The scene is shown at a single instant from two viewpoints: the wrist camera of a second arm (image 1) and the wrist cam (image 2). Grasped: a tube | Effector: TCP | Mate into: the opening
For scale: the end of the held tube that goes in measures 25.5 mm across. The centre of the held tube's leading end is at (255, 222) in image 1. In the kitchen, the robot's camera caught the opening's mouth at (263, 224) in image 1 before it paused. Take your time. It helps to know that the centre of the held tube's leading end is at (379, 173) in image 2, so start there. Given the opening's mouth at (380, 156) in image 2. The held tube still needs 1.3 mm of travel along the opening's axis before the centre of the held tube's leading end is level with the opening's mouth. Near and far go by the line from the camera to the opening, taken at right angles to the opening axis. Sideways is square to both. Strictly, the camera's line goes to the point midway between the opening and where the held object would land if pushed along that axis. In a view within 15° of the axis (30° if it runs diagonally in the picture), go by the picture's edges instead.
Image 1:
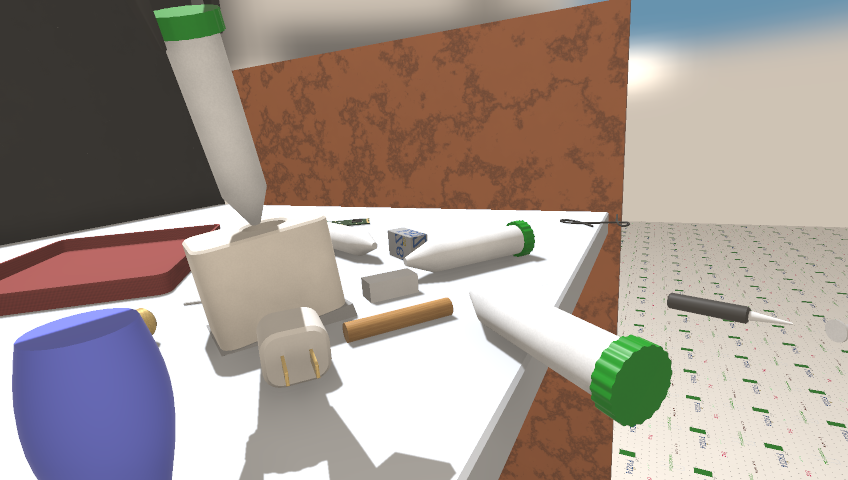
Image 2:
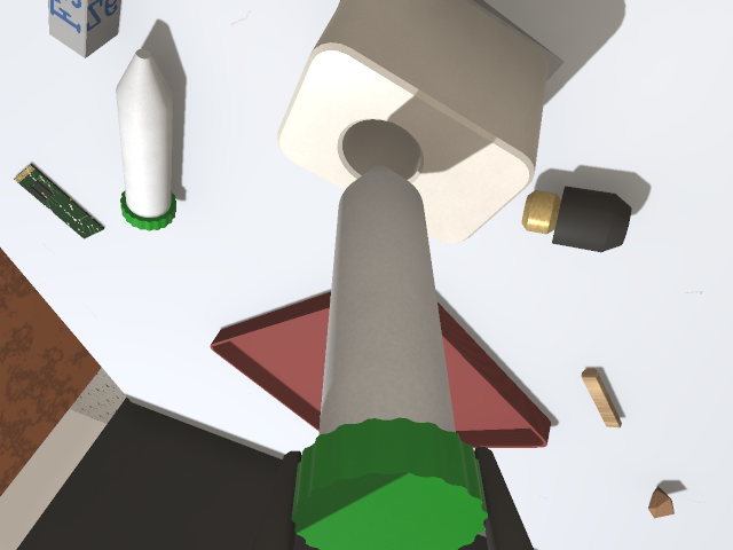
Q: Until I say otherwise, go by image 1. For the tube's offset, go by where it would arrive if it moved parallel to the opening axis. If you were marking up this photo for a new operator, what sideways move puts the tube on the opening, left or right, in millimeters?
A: Right, 4 mm
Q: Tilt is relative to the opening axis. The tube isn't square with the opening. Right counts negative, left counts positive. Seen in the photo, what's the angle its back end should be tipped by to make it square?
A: -3°
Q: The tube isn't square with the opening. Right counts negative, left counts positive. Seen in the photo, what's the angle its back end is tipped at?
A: 3°
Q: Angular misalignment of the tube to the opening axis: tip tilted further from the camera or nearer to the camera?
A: Further
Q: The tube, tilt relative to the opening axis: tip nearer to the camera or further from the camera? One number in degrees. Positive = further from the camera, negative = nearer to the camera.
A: 21
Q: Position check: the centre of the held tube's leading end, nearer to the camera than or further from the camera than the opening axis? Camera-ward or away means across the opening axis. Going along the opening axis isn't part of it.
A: Further
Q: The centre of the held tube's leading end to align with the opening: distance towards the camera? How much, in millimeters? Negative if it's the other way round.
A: 5
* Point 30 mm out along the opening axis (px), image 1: (250, 175)
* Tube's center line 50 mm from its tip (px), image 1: (229, 147)
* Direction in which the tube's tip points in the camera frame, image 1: [0.05, 0.80, 0.60]
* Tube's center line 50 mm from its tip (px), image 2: (382, 267)
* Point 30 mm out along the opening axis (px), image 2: (354, 223)
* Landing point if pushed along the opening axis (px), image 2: (380, 171)
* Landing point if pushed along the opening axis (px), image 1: (256, 224)
